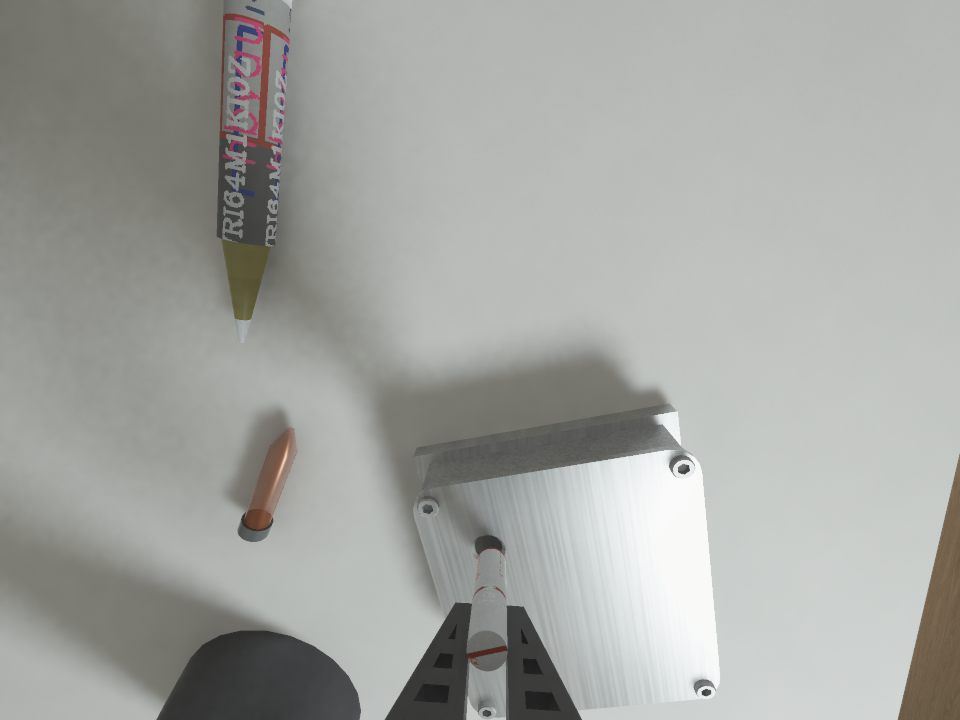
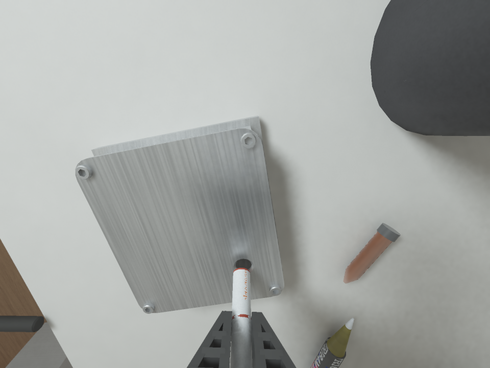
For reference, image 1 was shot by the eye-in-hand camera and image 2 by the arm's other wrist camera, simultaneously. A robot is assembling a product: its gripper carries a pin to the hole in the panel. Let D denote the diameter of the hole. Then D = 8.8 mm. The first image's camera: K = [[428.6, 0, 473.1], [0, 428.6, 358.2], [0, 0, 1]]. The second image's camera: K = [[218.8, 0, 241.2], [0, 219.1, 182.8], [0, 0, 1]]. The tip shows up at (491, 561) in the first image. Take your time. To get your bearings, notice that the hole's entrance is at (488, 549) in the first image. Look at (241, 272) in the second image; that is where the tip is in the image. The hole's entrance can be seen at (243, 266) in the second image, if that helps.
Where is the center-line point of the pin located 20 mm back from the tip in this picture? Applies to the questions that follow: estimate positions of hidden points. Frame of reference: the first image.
(489, 599)
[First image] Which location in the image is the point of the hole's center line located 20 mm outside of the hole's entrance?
(486, 602)
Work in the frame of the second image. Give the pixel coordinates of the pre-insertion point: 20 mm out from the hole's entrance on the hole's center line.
(243, 298)
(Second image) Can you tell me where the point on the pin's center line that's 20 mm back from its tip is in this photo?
(241, 314)
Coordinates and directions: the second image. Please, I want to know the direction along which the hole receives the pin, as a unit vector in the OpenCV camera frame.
[0.00, -0.36, 0.93]
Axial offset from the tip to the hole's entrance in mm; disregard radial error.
4.6 mm
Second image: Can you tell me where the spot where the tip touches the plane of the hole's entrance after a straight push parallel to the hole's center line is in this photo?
(241, 266)
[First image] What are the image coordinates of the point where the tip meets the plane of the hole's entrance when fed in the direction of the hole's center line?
(491, 550)
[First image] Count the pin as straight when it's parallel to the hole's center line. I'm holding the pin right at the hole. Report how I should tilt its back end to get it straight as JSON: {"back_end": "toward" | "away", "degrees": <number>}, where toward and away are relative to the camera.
{"back_end": "away", "degrees": 16}
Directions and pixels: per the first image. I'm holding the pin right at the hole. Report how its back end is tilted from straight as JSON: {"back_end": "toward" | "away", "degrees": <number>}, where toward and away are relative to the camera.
{"back_end": "toward", "degrees": 16}
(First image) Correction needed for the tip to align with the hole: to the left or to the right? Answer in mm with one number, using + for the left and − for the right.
1.1
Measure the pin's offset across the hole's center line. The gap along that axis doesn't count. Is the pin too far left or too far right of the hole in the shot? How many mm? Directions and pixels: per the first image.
Right, 1.1 mm
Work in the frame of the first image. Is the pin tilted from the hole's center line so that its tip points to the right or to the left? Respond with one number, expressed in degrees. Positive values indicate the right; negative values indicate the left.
1
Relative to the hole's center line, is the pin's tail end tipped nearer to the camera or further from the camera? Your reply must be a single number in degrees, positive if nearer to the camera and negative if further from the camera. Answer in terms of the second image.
-16
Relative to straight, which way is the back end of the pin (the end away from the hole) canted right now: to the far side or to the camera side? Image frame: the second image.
Far side
